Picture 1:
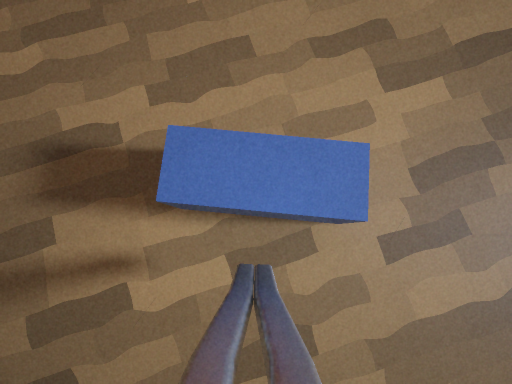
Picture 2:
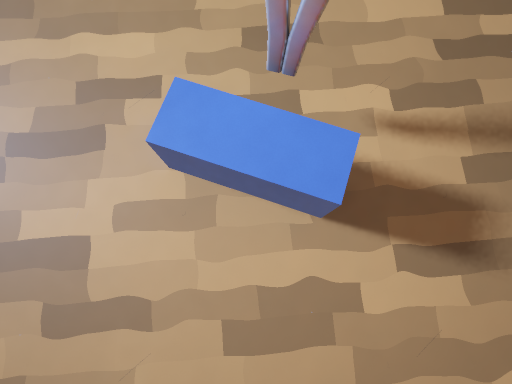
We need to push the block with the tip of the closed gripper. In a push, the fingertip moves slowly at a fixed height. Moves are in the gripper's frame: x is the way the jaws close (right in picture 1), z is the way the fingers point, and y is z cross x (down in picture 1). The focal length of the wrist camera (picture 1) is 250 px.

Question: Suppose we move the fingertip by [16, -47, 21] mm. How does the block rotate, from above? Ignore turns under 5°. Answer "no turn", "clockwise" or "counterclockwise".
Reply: counterclockwise
